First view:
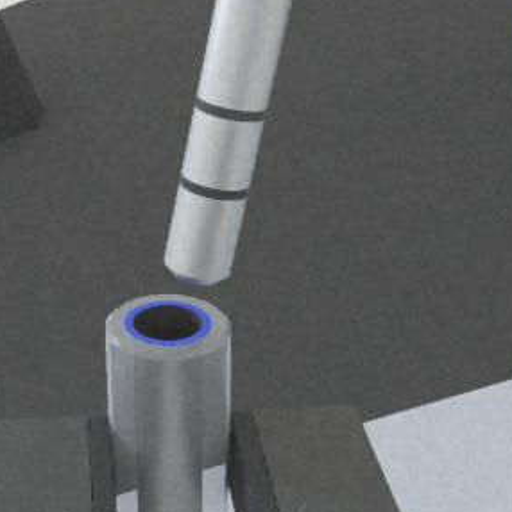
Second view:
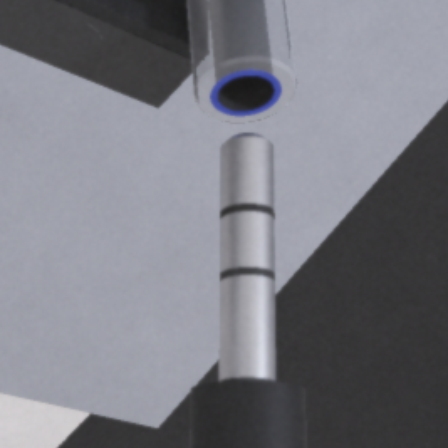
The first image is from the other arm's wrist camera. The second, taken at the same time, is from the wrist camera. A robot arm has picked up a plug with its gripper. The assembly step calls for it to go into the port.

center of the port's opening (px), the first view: x=167, y=322
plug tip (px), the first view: x=194, y=274
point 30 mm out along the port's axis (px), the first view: x=163, y=15
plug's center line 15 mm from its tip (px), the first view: x=226, y=127
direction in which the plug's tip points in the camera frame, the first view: [-0.14, 0.93, 0.34]
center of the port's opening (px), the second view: x=245, y=93
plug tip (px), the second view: x=246, y=140
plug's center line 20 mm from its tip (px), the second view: x=247, y=304
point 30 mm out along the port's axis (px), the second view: x=269, y=327
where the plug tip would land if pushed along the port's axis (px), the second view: x=244, y=112
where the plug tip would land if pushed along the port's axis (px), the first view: x=194, y=311

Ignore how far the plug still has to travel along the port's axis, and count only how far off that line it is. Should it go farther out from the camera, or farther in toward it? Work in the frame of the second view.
Farther in toward the camera, 3.4 mm.

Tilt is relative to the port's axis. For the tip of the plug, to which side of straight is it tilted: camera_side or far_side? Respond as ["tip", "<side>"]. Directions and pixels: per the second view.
["tip", "camera_side"]

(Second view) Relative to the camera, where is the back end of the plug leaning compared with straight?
Away from the camera

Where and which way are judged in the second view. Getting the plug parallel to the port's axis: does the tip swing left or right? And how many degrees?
5 deg left

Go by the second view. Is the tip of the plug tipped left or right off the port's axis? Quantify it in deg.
5 deg right

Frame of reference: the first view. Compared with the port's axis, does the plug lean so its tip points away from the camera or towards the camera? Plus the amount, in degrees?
4 deg towards

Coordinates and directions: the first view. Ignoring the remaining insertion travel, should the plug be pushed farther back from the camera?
No.
